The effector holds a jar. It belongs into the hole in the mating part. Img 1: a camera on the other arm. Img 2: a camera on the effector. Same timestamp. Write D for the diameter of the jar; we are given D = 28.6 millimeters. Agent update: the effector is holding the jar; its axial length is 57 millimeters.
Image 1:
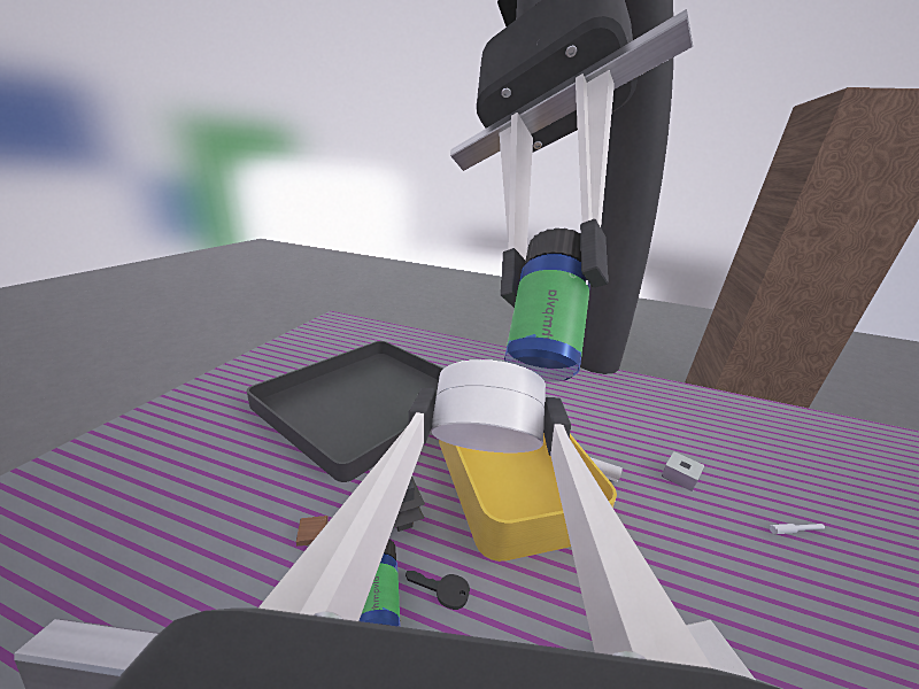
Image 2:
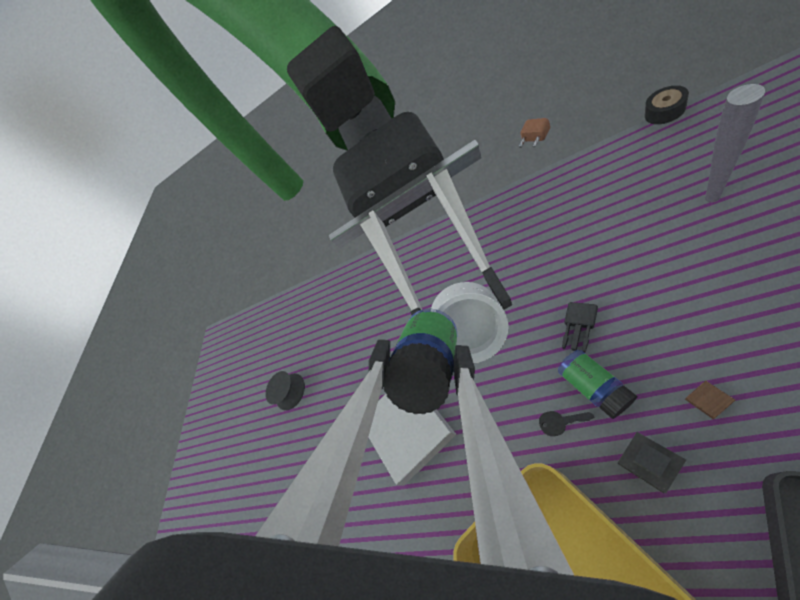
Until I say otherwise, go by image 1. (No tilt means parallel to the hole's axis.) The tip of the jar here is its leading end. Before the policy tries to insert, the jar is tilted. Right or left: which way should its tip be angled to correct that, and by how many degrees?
Right, 5.7 degrees

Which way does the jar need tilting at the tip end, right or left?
Right

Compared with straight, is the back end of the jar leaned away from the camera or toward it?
Toward the camera

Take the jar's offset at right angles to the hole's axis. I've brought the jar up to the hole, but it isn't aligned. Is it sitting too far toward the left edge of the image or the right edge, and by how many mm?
The right edge, 18.5 mm

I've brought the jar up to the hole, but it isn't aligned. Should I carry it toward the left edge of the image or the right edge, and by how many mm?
The left edge, 18.5 mm

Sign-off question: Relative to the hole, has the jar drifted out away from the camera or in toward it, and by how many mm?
In toward the camera, 9.3 mm

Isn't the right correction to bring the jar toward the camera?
No

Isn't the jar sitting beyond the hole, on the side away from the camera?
No
